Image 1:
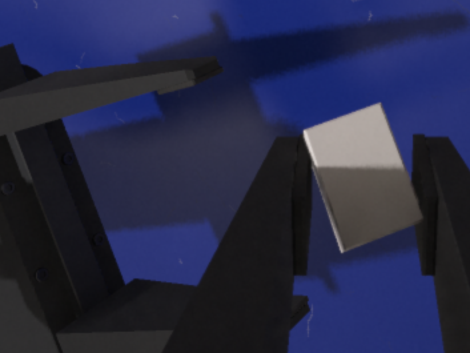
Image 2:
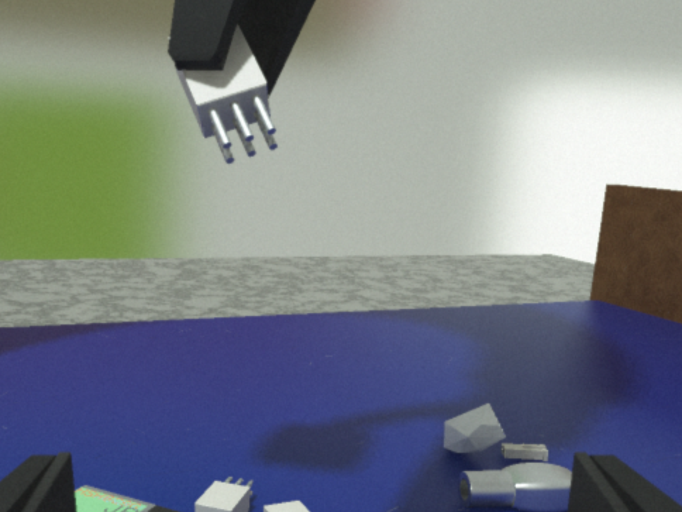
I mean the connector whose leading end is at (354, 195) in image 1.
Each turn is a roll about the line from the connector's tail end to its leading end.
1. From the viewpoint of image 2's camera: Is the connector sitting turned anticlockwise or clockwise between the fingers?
Clockwise

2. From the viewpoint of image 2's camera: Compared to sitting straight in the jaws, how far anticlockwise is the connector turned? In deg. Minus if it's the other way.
-20

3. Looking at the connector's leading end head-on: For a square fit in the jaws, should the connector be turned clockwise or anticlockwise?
Anticlockwise

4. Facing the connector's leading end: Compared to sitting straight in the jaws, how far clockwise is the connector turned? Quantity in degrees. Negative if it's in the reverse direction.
20
